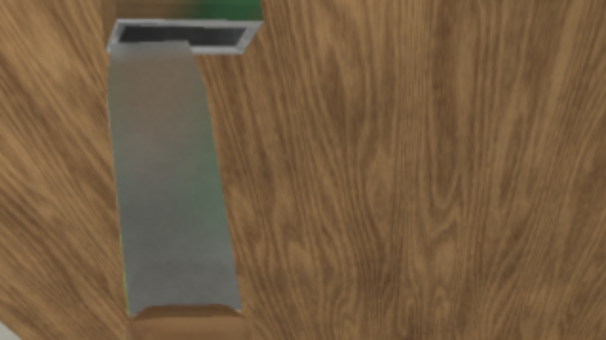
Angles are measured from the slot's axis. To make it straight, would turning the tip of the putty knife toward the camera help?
Yes
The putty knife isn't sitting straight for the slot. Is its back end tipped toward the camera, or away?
Toward
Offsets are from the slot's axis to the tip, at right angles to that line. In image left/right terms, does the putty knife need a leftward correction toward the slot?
No
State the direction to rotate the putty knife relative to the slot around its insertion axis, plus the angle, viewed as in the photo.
clockwise, 6°
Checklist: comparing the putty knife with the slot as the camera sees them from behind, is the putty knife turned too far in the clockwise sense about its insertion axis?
No
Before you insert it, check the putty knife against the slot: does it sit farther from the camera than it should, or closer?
Closer
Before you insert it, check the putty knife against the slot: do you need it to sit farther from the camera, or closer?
Farther
